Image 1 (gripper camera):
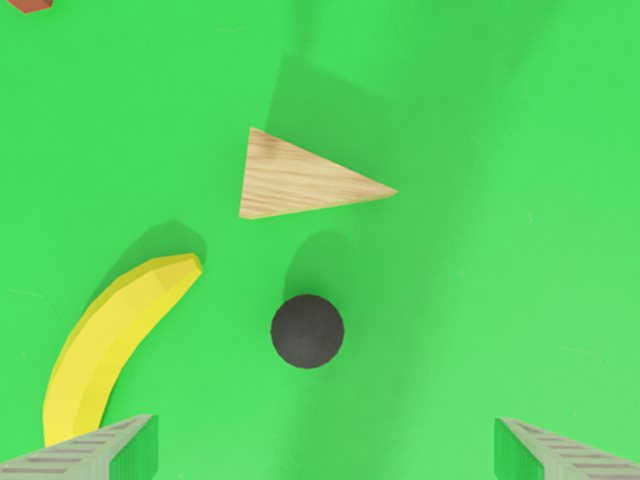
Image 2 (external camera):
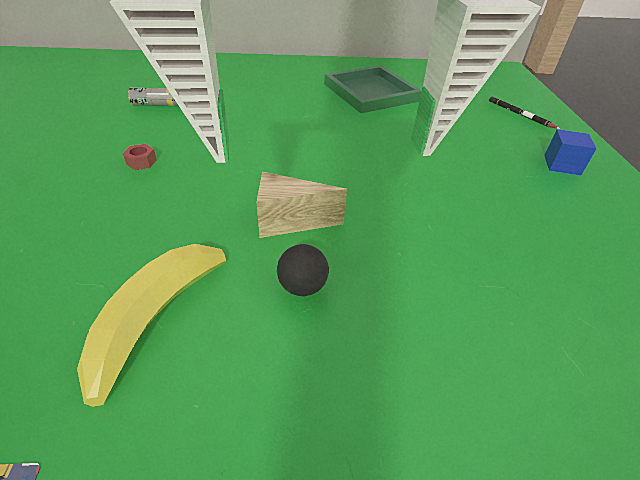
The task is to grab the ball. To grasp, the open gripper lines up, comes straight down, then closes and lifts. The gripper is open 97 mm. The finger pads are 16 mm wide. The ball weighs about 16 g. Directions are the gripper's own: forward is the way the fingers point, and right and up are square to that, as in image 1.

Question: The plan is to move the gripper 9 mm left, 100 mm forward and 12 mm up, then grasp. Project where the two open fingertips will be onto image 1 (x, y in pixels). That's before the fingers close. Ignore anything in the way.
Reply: (209, 331) and (405, 332)

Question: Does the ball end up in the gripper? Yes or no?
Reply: Yes

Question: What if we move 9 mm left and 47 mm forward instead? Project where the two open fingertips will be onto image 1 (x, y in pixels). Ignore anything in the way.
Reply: (178, 388) and (429, 390)

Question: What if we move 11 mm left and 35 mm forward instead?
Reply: (161, 400) and (429, 402)

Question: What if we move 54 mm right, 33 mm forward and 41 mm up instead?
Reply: (340, 290) and (614, 291)

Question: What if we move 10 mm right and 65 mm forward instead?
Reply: (236, 376) and (465, 378)

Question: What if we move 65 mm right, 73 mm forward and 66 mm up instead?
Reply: (363, 221) and (587, 222)
